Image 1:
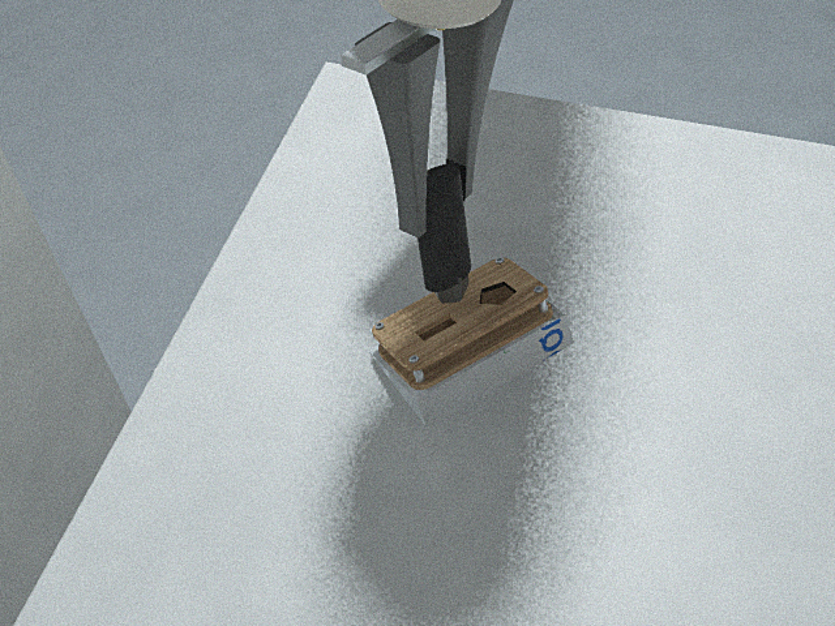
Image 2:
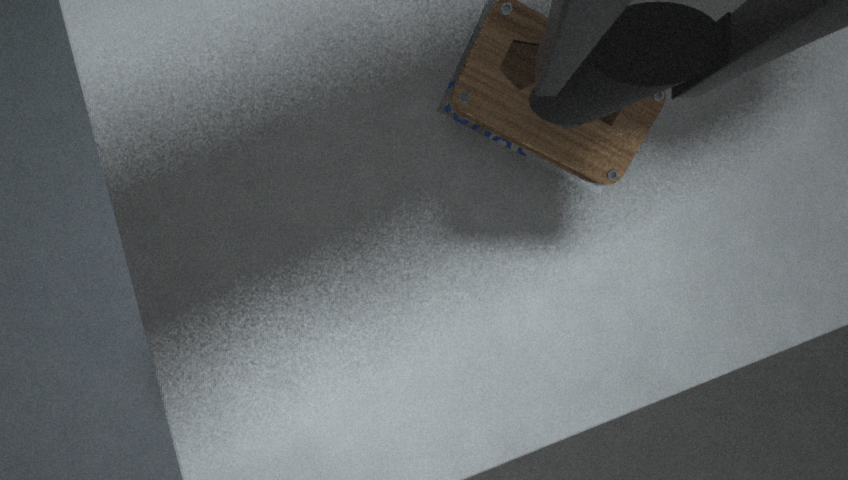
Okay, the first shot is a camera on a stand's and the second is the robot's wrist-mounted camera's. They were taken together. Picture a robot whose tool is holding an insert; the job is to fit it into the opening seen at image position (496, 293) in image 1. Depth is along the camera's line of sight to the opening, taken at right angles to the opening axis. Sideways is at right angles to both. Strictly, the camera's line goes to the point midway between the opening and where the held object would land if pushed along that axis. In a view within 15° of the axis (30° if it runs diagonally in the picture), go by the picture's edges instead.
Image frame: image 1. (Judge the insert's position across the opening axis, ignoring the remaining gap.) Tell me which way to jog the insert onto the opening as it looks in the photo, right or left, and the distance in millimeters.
Right, 23.9 millimeters
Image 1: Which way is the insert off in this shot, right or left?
It's off to the left.
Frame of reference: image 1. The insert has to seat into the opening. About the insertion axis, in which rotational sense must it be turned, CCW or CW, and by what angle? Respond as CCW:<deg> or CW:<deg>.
CW:24.5
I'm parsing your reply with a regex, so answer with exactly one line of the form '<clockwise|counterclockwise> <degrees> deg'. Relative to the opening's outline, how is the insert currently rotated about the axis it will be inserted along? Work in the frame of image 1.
counterclockwise 24.5 deg
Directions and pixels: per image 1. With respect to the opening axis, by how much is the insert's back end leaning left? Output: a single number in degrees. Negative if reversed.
-6.6
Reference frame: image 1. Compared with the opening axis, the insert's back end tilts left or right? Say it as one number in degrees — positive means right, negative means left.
6.6
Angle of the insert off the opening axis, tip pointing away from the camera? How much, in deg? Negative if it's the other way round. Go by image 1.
-0.6
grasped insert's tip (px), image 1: (451, 295)
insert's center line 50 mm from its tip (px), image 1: (439, 216)
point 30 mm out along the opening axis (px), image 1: (485, 249)
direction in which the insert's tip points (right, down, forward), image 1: [0.13, 0.81, 0.57]
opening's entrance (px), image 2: (524, 64)
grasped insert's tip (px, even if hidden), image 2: (560, 106)
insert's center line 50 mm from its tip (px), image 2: (613, 71)
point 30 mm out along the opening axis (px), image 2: (549, 44)
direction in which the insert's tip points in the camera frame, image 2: [0.04, -0.14, 0.99]
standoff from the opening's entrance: 6.4 mm
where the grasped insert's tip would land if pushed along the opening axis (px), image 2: (555, 108)
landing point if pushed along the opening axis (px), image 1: (453, 304)
